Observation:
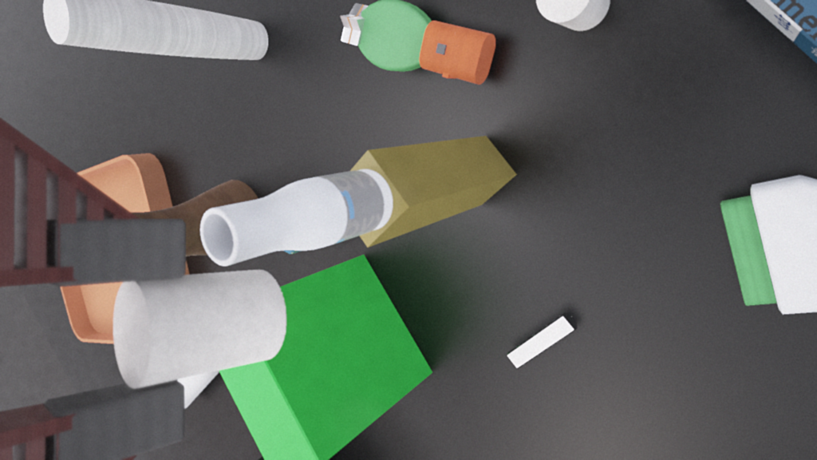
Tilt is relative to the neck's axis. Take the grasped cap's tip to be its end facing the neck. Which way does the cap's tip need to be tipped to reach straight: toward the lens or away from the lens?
Away from the lens, by 6°.

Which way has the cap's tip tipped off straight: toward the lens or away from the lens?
Toward the lens, by 6°.

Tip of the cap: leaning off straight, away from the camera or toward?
Toward

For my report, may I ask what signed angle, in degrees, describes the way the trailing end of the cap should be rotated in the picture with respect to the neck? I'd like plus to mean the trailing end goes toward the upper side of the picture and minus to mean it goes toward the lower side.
-13°

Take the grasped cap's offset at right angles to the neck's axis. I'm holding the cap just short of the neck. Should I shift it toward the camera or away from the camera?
I should shift it away from the camera.

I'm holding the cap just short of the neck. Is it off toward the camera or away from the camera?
It's off toward the camera.

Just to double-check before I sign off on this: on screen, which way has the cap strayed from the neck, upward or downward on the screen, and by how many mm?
Downward, 17 mm

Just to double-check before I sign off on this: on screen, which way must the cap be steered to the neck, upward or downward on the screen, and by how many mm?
Upward, 17 mm

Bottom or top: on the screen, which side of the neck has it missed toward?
bottom
